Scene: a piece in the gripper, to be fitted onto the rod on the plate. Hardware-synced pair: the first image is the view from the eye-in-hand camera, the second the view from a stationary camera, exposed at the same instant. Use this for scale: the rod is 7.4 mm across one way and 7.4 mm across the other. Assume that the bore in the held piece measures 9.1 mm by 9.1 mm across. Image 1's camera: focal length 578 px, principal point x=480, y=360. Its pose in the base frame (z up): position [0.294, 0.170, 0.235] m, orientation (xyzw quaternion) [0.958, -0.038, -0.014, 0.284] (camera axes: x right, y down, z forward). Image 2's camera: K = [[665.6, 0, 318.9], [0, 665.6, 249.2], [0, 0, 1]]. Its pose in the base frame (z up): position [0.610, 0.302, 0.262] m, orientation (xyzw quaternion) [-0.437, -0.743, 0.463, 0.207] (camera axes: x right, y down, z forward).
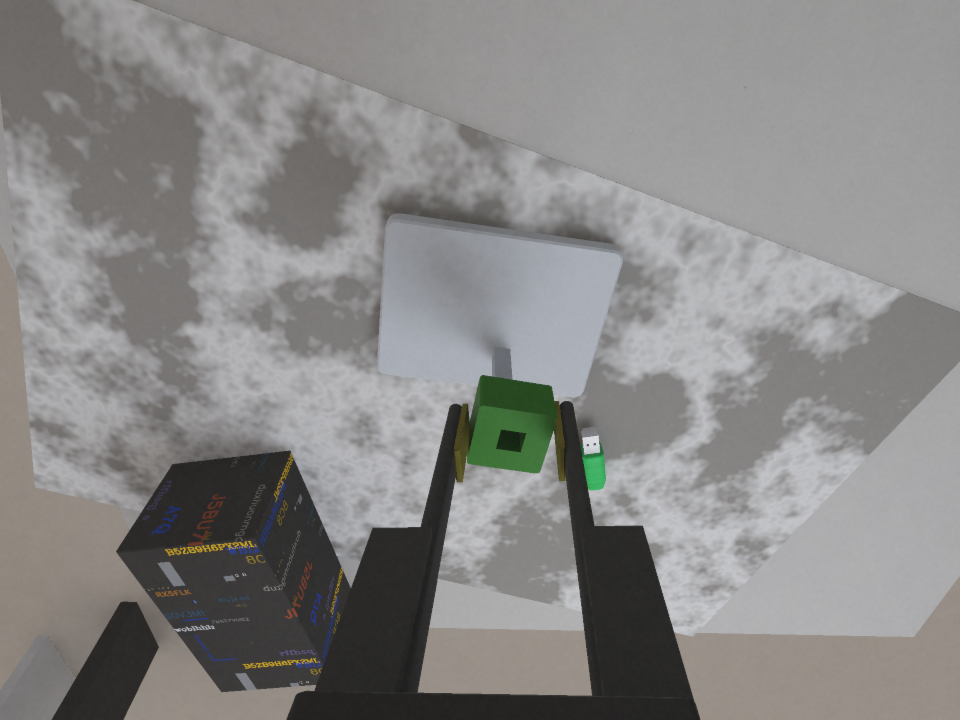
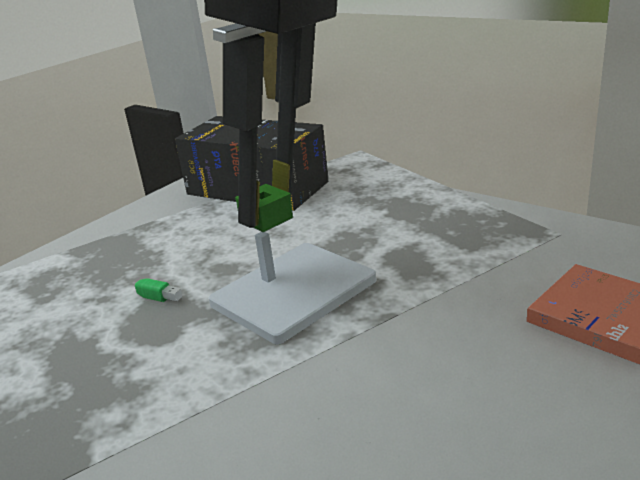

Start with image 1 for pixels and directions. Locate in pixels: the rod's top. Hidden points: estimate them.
x=503, y=403
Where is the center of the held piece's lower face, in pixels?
x=509, y=408
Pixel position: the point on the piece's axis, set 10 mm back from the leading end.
x=510, y=425
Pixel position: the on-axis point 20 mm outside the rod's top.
x=504, y=435
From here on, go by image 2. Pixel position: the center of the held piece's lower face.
x=266, y=219
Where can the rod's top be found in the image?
x=261, y=234
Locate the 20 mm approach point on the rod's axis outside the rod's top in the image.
x=257, y=209
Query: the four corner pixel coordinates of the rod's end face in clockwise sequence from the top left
x=254, y=235, x=262, y=230, x=269, y=233, x=261, y=237
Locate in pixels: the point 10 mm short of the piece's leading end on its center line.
x=264, y=206
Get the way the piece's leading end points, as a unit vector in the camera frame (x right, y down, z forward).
[0.10, 0.87, 0.49]
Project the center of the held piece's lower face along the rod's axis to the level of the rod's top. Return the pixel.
x=269, y=237
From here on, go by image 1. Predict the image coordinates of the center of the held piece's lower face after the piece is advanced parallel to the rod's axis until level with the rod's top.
x=507, y=387
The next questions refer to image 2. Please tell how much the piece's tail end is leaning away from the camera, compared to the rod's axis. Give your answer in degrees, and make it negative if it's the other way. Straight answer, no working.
0.0
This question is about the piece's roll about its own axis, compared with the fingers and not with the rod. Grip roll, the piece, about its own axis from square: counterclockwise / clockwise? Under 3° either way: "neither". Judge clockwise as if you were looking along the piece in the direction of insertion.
Clockwise
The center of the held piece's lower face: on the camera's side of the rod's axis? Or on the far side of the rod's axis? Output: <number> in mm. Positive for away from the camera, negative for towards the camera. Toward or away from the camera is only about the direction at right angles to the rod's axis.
-7.0
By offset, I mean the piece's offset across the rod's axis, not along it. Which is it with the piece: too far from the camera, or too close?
Too close to the camera, 7.0 mm.
